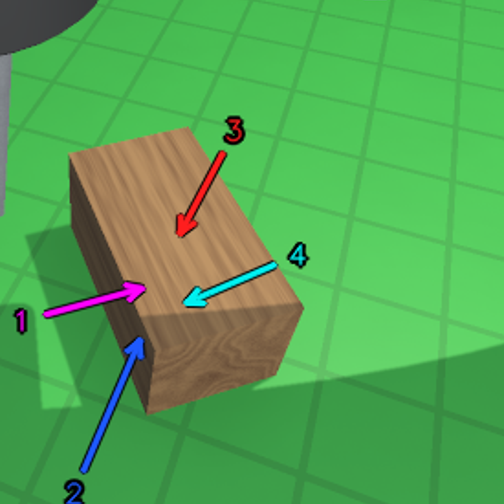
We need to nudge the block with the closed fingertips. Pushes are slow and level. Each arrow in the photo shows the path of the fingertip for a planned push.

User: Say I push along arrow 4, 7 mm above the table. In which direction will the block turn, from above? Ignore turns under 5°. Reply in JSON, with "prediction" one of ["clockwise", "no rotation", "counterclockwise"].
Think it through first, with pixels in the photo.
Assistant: The push goes from (273, 265) to (187, 302).
In the photo, it goes mostly left.
The center of mass is at (168, 260). Projected to the push's height, it's at (165, 286).
The push's line passes below the center of mass.
Pushing left, below the center of mass, turns it clockwise.
Answer: {"prediction": "clockwise"}
